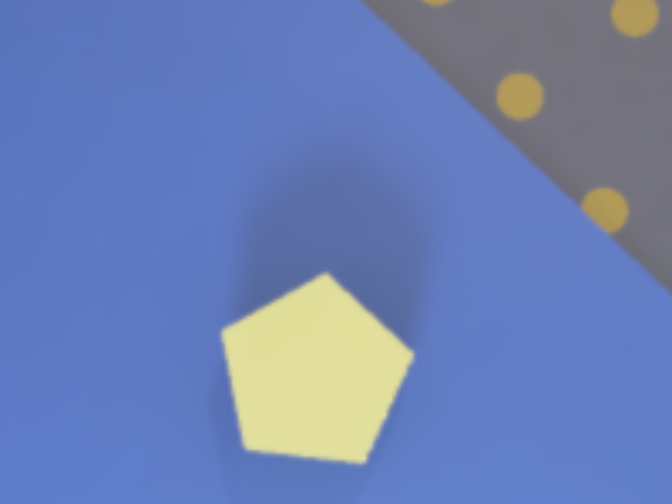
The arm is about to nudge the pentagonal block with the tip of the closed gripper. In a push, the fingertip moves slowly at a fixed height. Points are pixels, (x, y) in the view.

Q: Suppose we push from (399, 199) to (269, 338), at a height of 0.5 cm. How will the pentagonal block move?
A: It slides, and turns counterclockwise by about 45° (seen from above).
